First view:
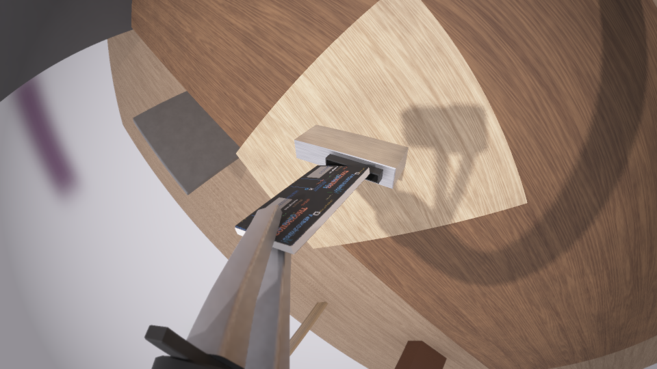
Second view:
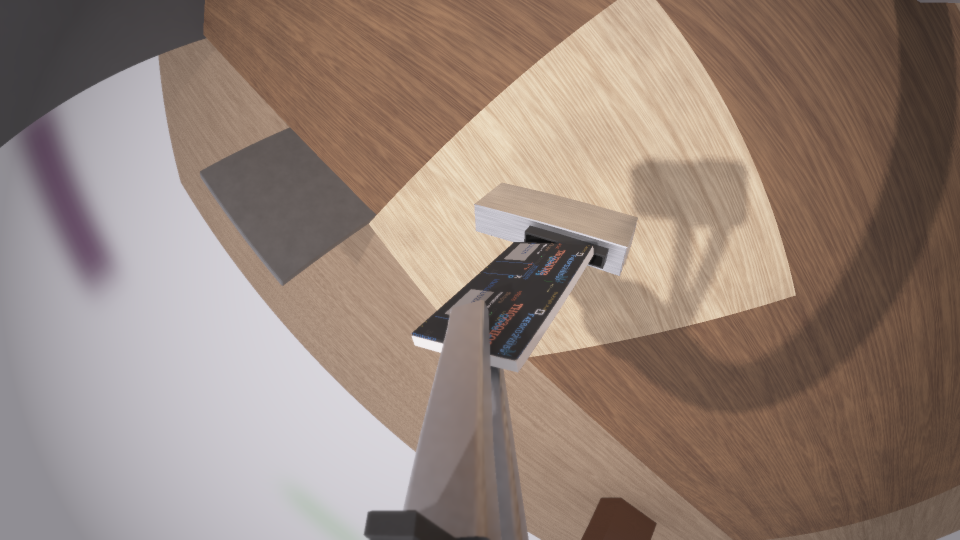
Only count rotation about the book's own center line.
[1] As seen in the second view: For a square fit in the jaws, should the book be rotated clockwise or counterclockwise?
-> counterclockwise
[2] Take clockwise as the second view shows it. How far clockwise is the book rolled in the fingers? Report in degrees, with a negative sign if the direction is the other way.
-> +3.9
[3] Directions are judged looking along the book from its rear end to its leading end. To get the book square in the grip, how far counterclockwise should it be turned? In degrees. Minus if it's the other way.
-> +3.9
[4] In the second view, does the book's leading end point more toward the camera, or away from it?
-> away
